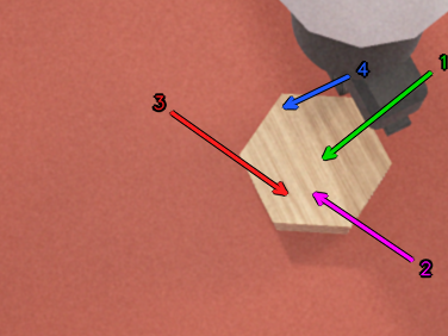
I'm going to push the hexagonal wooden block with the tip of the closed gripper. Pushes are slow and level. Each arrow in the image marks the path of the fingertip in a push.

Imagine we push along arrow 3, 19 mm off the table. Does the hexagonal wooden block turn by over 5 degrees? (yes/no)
yes
